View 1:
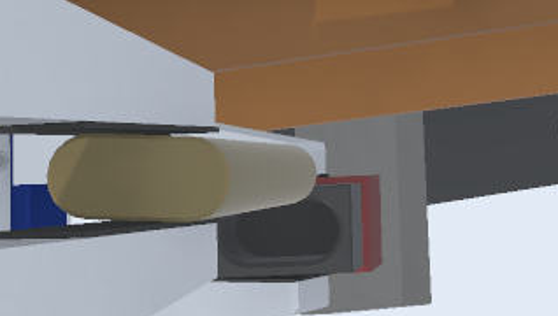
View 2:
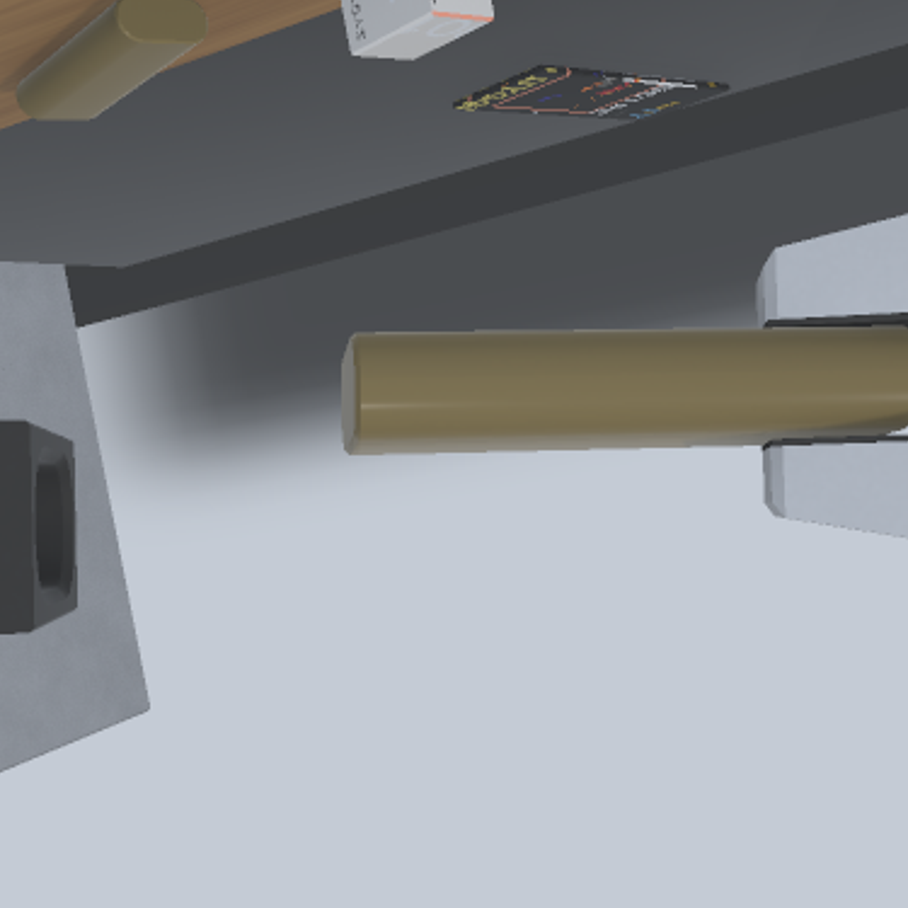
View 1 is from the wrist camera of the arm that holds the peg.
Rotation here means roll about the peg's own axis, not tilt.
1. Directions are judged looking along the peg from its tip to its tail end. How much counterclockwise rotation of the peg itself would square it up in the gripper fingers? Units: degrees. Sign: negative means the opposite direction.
-4

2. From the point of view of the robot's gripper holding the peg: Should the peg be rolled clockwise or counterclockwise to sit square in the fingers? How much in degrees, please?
counterclockwise, 4 degrees

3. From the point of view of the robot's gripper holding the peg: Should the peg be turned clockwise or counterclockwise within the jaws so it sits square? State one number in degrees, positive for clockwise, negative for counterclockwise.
-4

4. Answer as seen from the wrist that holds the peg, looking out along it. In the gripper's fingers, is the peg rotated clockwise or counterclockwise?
clockwise
